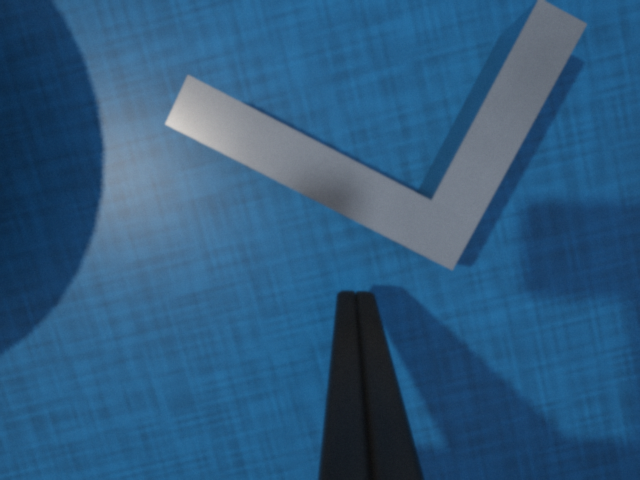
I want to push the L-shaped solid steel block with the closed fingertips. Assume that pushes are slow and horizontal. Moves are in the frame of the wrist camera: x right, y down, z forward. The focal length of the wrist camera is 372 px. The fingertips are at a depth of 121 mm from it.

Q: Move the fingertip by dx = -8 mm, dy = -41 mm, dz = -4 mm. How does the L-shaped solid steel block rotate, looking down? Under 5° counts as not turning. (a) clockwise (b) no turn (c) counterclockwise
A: a
